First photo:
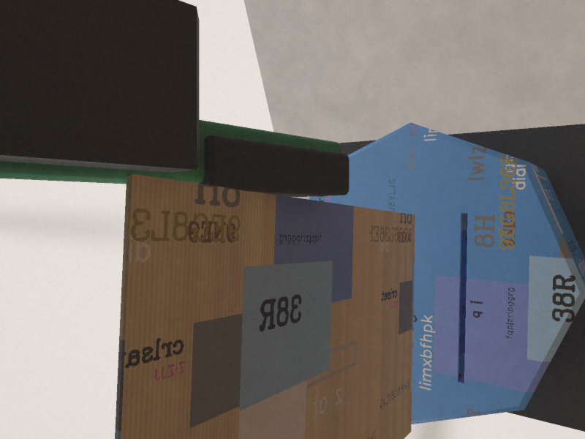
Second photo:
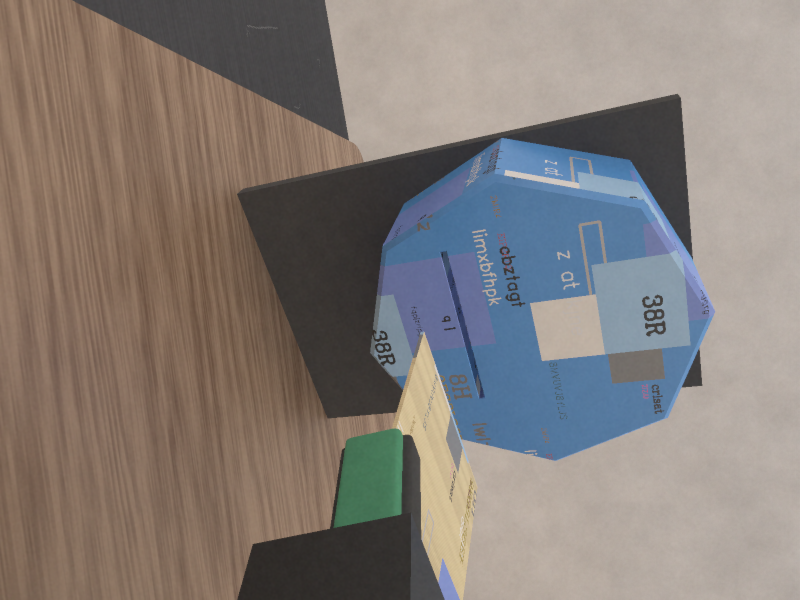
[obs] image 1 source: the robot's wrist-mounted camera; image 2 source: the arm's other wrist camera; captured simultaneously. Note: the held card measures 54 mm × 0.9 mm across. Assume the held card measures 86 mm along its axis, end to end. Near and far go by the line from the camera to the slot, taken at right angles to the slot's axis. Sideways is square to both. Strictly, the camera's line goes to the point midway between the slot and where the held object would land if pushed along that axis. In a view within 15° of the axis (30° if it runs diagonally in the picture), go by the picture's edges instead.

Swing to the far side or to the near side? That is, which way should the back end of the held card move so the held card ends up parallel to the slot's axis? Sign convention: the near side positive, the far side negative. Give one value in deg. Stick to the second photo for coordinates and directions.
3.3
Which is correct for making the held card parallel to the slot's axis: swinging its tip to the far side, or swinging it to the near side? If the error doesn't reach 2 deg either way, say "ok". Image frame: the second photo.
far side
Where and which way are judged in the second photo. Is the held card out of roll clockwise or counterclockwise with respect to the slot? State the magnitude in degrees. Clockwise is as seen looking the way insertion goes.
counterclockwise, 1.1 deg
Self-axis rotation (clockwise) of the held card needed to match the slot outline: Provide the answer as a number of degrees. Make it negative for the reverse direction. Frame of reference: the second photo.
1.1
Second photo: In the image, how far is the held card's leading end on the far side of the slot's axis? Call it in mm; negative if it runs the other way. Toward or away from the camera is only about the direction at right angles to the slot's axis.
0
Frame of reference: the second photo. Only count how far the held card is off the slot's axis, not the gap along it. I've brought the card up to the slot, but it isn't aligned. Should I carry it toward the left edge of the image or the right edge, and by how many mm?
The left edge, 1 mm
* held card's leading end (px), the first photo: (411, 321)
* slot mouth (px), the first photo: (462, 298)
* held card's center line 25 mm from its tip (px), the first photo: (370, 338)
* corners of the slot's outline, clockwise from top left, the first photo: (461, 214), (467, 214), (464, 381), (458, 380)
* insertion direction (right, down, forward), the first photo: [0.58, 0.00, 0.81]
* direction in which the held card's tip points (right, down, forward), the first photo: [0.56, 0.05, 0.82]
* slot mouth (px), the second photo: (463, 329)
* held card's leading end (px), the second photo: (451, 414)
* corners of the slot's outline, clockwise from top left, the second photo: (440, 254), (446, 253), (484, 396), (478, 397)
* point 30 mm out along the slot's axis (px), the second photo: (451, 388)
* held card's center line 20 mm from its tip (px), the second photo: (439, 474)
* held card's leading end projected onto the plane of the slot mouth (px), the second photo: (467, 328)
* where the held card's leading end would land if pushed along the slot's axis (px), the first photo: (458, 297)
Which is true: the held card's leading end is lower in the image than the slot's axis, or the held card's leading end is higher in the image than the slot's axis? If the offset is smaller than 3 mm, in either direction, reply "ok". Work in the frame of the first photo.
ok
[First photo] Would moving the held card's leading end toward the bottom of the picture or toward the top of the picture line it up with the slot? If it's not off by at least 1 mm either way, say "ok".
ok
